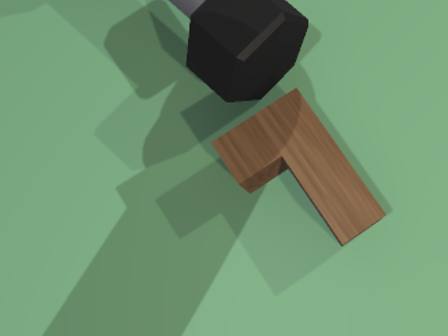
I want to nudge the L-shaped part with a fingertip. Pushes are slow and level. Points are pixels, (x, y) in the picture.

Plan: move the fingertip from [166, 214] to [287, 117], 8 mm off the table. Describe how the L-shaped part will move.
It slides, and turns clockwise by about 45° (seen from above).
